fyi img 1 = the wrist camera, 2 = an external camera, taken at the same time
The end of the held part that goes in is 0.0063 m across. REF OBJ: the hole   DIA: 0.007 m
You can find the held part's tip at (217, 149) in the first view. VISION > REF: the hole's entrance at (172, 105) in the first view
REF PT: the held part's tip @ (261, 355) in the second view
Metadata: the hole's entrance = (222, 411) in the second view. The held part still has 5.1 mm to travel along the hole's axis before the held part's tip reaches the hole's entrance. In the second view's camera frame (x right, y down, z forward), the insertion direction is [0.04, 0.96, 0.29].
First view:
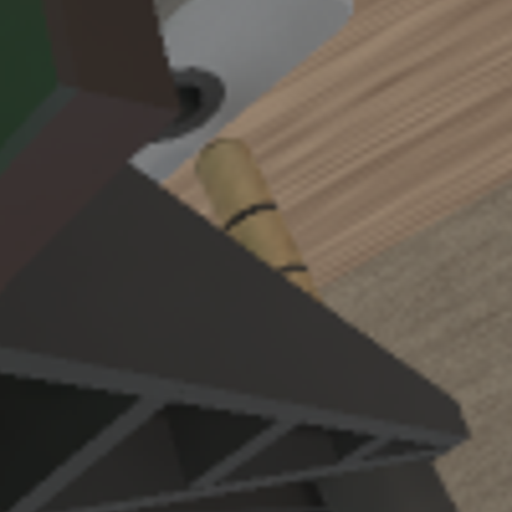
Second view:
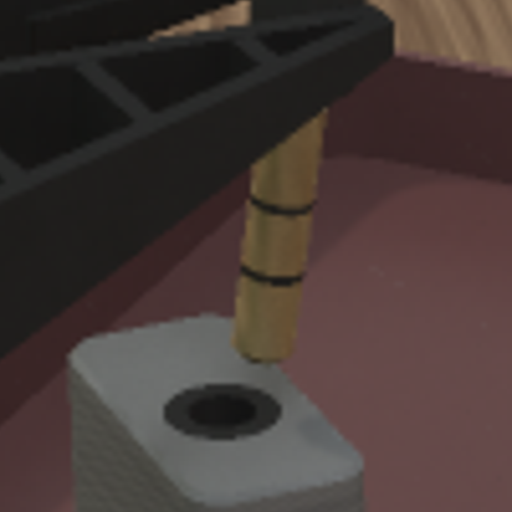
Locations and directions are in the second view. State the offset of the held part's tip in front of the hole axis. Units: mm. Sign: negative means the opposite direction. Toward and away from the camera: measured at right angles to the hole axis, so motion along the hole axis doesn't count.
-2.2

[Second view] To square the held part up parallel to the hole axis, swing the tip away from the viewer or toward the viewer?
Away

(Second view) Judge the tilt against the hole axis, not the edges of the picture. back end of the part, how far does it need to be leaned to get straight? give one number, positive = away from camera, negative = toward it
-2°

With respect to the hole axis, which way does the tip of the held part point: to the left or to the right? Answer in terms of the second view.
Left

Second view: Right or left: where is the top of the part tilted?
right

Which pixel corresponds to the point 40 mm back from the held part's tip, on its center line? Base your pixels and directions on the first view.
(378, 480)

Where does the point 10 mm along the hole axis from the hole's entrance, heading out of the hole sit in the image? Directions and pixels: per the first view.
(199, 178)

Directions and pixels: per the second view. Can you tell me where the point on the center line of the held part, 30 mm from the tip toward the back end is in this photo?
(298, 77)

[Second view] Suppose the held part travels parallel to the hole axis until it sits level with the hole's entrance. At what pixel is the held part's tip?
(262, 400)

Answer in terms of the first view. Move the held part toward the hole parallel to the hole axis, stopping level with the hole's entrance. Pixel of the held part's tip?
(204, 114)
